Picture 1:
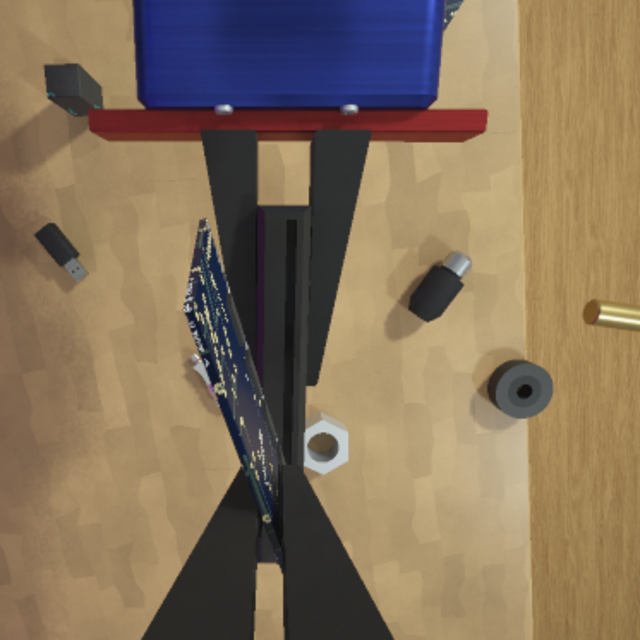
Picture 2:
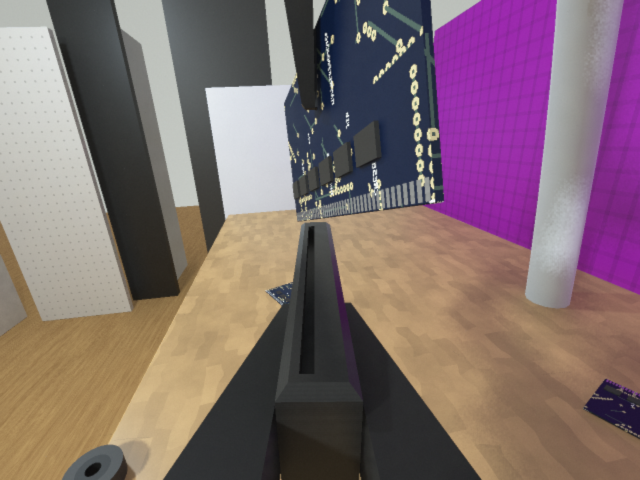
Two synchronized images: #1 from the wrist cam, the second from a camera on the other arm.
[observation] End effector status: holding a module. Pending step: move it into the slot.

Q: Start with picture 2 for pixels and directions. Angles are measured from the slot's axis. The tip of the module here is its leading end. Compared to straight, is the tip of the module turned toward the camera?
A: Yes
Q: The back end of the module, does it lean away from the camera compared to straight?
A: Yes
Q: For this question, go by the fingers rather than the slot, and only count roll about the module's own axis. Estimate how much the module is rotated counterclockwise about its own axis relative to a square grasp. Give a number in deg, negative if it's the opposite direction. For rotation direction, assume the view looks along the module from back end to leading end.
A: +15
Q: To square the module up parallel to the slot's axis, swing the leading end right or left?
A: left
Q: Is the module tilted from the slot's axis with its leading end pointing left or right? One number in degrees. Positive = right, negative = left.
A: +5
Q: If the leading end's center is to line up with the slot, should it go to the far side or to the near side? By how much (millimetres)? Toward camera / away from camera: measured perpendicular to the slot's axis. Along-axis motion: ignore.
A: 3.1 mm to the far side
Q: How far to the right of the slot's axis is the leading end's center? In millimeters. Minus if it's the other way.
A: +7.5
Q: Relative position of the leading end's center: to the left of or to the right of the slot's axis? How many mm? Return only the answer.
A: 7.5 mm right
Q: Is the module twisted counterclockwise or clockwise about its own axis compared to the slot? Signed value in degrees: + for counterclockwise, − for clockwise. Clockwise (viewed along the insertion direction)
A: +16
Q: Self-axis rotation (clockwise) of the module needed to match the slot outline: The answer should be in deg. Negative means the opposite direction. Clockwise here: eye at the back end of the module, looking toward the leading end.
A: +16
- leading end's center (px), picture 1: [261, 399]
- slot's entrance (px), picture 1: [288, 392]
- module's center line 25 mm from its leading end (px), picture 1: [269, 459]
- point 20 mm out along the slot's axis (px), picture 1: [290, 414]
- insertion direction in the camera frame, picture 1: [0.03, -0.23, 0.97]
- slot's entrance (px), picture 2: [310, 266]
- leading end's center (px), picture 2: [333, 217]
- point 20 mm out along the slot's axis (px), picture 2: [308, 206]
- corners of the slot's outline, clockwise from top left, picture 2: [308, 227], [314, 226], [314, 368], [299, 368]
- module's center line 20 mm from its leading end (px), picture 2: [326, 149]
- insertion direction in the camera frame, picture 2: [0.02, 0.94, 0.35]
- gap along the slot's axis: 17.4 mm
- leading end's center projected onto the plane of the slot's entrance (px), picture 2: [333, 269]
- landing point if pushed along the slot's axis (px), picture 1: [263, 381]
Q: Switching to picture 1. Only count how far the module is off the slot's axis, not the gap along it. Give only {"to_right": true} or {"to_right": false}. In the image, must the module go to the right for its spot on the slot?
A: {"to_right": true}
